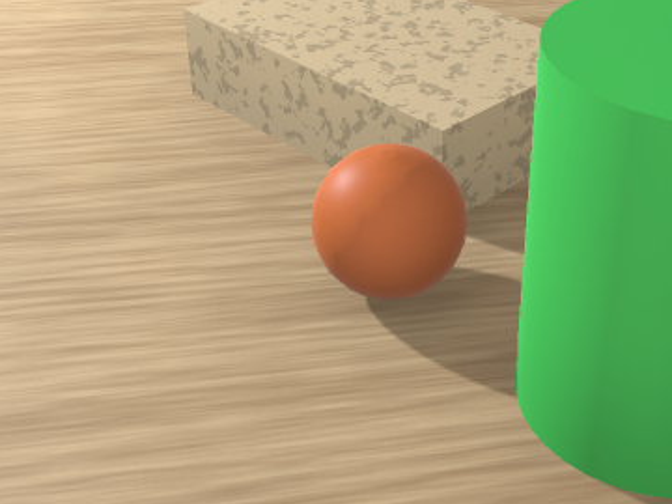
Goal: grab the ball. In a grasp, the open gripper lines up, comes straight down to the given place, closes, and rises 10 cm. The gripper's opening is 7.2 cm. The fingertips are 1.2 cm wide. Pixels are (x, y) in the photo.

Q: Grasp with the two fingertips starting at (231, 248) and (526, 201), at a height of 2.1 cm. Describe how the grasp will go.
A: It's held firmly, and lifts cleanly.
